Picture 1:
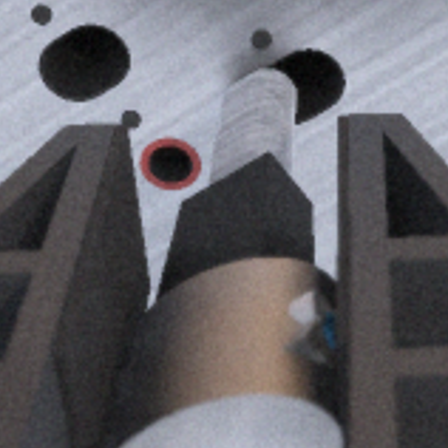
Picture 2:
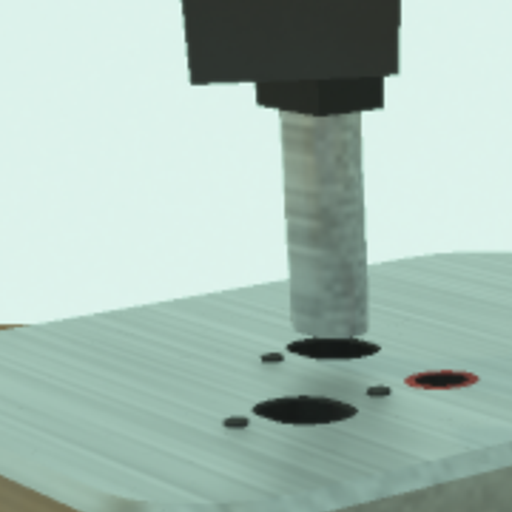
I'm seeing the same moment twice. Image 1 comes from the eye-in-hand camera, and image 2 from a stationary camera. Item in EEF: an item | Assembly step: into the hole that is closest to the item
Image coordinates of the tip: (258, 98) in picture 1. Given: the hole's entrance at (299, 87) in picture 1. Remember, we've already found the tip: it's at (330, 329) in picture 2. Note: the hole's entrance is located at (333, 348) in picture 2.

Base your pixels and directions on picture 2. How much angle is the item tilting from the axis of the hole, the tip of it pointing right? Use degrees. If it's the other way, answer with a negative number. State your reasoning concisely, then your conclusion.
Tip at (330, 329)
10 mm back along its center line: (324, 213)
If it were straight, that would be at (323, 213)
The difference has a component of 1.0 px right
At about 11.73 px/mm, that's 1.0 / 11.73 = 0.1 mm
Its rear end leans asin(0.1 / 10) = 1° that way, so its tip points left
Answer: -1
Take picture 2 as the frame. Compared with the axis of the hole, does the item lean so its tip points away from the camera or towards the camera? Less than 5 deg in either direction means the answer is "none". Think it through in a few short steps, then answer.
Tip at (330, 329)
10 mm back along its center line: (324, 213)
If it were straight, that would be at (323, 213)
The difference has a component of 0.0 px towards the camera
At about 2.07 px/mm, that's 0.0 / 2.07 = 0.0 mm
Its rear end leans asin(0.0 / 10) = 0° that way
Answer: none
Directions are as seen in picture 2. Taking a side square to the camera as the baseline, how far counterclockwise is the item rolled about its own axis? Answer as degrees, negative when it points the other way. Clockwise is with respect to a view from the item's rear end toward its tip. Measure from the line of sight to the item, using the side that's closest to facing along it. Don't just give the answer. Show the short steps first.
Across its tip, its midline runs from (303, 334) to (356, 324)
Square to the camera, that would run from (298, 330) to (362, 328)
So it's rolled about 34° counterclockwise
Answer: 34
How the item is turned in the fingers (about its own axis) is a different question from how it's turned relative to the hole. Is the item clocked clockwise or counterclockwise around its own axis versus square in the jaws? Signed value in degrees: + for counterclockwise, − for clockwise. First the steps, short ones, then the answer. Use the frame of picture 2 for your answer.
Across its tip, its midline runs from (303, 334) to (356, 324)
Square in the fingers, that would run from (298, 331) to (362, 328)
So it's rolled about 31° counterclockwise
Answer: 31
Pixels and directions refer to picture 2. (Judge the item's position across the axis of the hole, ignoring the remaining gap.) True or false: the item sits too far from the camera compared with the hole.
False
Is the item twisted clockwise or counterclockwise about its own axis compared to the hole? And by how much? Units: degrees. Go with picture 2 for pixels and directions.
0 deg
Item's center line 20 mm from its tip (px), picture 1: (246, 211)
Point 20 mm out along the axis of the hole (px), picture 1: (292, 195)
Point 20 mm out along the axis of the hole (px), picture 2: (319, 116)
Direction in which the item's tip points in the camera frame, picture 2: [0.02, 0.91, 0.42]
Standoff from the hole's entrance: 2.5 mm
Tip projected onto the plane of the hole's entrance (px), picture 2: (332, 358)
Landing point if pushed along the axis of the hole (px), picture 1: (260, 86)
